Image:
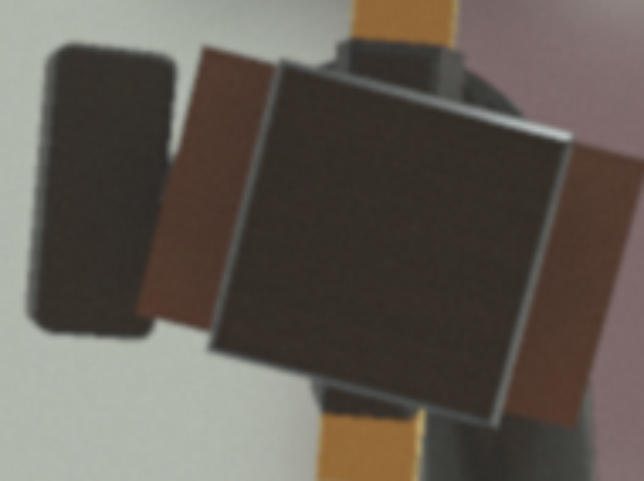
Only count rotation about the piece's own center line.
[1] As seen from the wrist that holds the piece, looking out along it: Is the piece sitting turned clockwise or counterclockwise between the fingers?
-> counterclockwise
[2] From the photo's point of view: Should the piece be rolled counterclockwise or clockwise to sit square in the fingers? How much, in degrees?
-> counterclockwise, 10.0°
